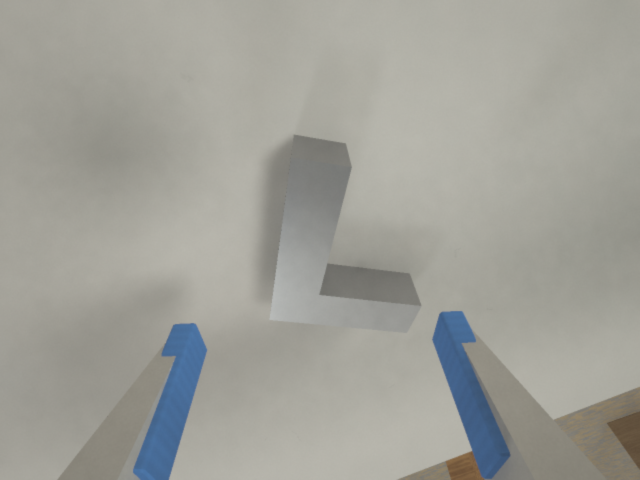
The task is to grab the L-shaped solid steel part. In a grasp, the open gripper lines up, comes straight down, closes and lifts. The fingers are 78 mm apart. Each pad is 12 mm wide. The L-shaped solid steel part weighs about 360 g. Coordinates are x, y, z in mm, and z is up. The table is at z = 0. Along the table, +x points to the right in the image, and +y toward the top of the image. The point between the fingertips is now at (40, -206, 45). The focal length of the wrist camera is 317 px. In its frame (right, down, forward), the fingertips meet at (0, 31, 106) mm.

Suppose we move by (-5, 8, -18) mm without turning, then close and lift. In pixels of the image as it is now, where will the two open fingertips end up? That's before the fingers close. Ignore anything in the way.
(198, 283) and (411, 273)

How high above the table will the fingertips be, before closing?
27 mm

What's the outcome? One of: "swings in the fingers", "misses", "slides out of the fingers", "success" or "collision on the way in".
misses
